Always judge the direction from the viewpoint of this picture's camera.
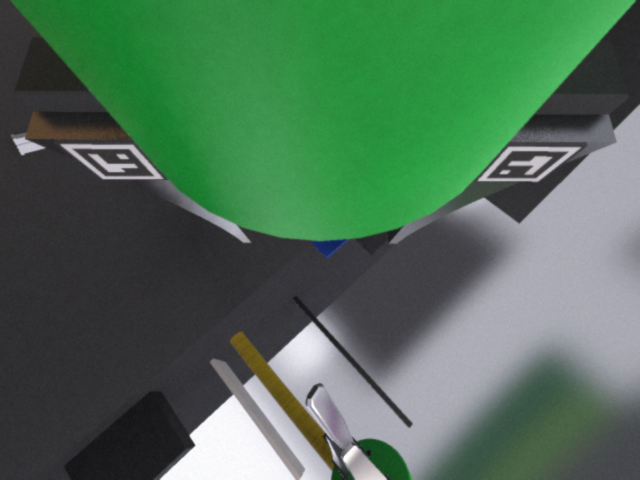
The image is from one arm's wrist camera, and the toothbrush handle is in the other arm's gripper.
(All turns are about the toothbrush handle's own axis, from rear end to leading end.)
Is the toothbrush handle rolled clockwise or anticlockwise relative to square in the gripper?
anticlockwise
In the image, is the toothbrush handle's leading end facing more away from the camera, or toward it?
toward
